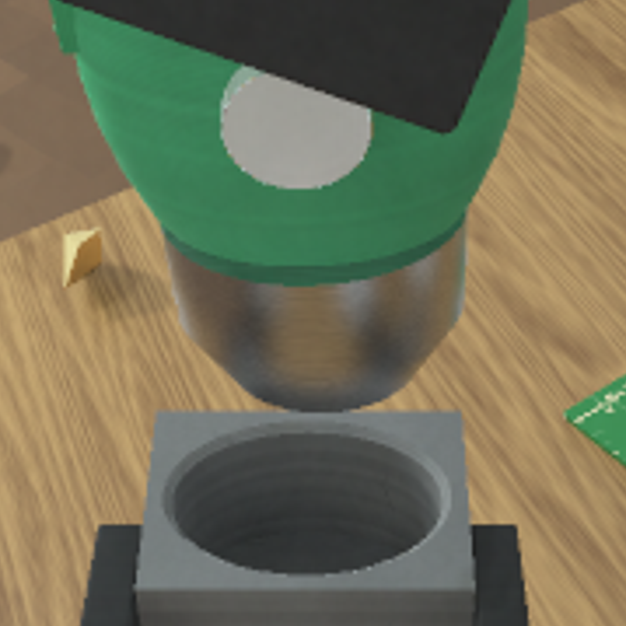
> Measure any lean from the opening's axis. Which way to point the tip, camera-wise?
Toward the camera.
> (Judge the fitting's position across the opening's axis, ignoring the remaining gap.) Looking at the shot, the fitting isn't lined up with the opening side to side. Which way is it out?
Right
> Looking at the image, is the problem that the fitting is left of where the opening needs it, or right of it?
It's right of it.
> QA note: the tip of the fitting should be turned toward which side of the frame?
Left
